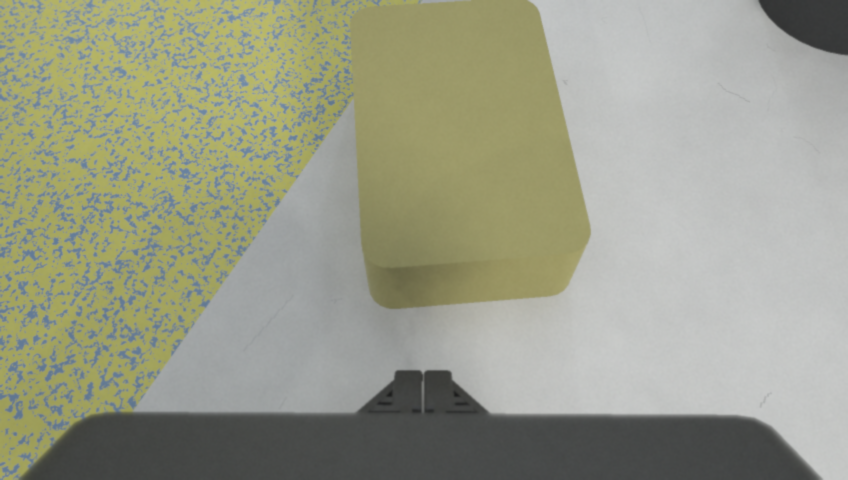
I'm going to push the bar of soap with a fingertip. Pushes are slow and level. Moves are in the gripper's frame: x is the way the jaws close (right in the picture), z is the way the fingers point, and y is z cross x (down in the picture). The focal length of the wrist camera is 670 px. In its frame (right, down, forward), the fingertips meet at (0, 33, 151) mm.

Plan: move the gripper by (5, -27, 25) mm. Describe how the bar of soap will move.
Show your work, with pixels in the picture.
The push goes from (423, 386) to (444, 241).
In the picture, it goes mostly up.
The center of mass is at (457, 145).
The push's line passes through the center of mass.
Pushing up, through the center of mass, slides it with almost no turn.
Answer: It slides along with almost no turn.
